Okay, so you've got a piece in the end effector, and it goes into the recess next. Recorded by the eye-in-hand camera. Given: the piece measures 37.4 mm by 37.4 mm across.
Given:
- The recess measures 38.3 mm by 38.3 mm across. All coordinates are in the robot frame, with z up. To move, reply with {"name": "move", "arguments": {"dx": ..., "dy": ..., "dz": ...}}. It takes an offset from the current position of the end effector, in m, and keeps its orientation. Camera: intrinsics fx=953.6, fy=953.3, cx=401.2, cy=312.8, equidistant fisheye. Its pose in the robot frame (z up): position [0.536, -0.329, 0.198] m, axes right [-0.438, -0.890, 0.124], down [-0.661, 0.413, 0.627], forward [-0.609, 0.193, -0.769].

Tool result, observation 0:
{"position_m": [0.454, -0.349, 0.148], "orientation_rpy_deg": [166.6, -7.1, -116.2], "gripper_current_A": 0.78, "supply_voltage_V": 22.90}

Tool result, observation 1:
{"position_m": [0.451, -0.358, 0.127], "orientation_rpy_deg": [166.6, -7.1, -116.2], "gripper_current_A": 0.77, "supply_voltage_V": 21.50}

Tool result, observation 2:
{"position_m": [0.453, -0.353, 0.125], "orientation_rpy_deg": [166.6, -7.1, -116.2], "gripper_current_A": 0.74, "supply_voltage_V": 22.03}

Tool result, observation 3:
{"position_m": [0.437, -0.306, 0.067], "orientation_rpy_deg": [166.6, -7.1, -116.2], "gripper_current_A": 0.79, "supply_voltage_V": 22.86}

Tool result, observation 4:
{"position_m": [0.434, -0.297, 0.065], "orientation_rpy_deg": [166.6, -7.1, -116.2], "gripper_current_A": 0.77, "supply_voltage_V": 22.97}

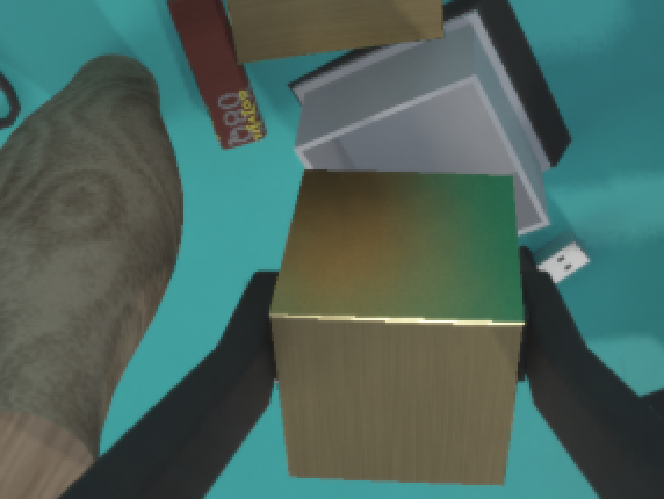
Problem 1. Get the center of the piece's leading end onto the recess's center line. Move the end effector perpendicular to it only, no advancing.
{"name": "move", "arguments": {"dx": -0.003, "dy": -0.002, "dz": 0.000}}
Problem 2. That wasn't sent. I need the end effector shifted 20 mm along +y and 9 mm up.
{"name": "move", "arguments": {"dx": 0.000, "dy": 0.020, "dz": 0.009}}
